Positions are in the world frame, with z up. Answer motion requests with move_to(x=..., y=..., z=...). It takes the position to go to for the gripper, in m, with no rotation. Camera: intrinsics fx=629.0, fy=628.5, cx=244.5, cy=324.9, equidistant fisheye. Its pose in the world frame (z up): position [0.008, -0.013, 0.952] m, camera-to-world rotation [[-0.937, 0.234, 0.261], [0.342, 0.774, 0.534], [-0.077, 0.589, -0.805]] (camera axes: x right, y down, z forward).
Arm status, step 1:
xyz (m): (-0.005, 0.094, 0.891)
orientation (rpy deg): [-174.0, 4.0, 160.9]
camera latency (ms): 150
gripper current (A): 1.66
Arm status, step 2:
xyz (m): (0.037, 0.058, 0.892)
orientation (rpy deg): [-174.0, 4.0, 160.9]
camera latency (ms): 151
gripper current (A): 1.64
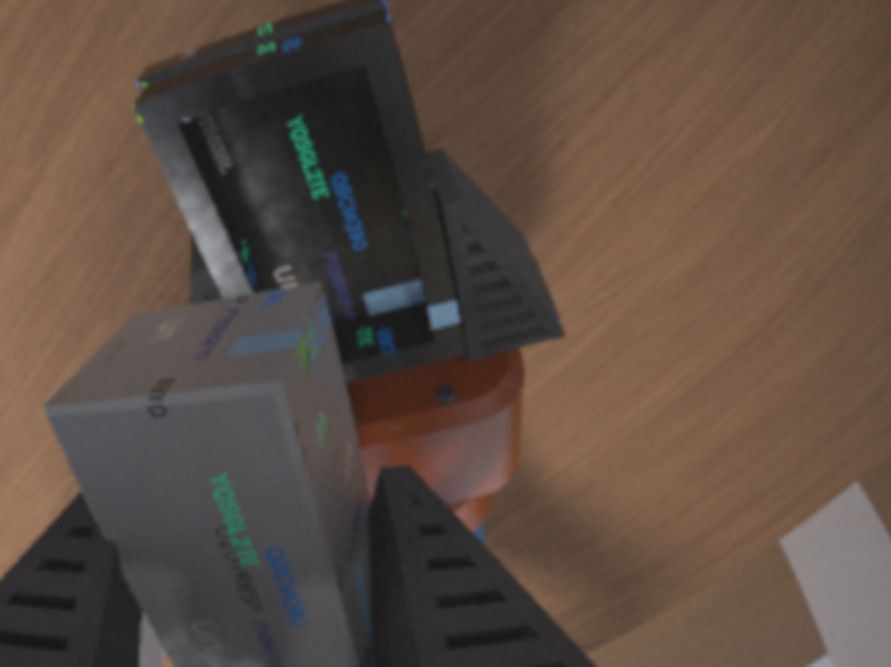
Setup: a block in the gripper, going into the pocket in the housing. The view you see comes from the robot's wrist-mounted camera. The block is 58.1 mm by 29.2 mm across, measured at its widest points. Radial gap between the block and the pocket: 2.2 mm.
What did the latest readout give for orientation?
[-174.0, 4.0, 160.9]
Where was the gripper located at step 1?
(-0.005, 0.094, 0.891)
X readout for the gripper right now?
0.037
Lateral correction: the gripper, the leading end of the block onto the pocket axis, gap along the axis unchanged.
move_to(x=0.023, y=0.044, z=0.893)
